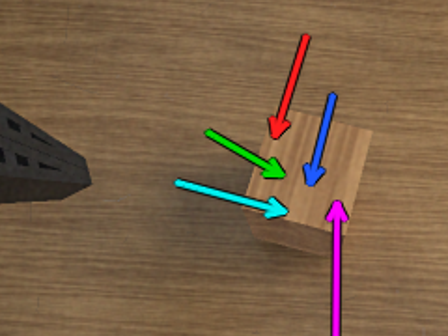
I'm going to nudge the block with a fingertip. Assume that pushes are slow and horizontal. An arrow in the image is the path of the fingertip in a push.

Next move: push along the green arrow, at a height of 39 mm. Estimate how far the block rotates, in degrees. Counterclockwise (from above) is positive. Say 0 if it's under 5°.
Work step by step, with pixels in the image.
The push goes from (208, 132) to (281, 174).
In the image, it goes mostly right.
The center of mass is at (307, 189). Projected to the push's height, it's at (308, 185).
The push's line passes through the center of mass.
Pushing right, through the center of mass, slides it with almost no turn.
Answer: 0
